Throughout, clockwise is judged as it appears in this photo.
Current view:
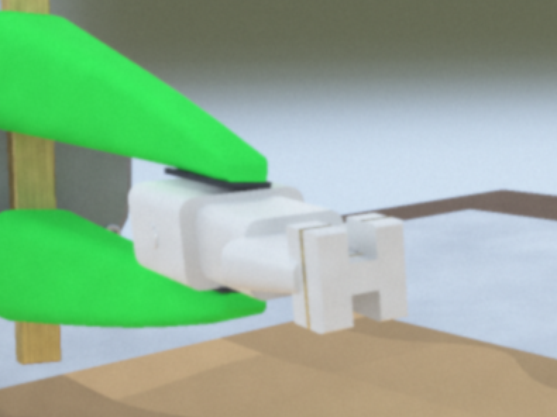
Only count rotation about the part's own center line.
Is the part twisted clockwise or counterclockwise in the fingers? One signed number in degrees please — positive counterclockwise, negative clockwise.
7
